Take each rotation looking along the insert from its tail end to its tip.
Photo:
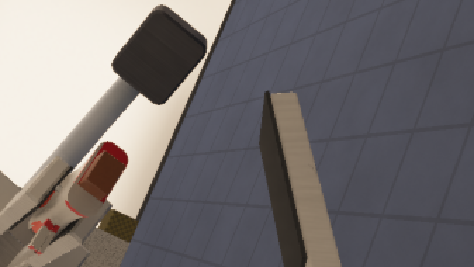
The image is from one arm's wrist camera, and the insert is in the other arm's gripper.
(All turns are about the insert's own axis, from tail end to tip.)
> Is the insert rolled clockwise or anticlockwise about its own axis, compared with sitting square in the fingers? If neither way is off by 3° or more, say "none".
clockwise
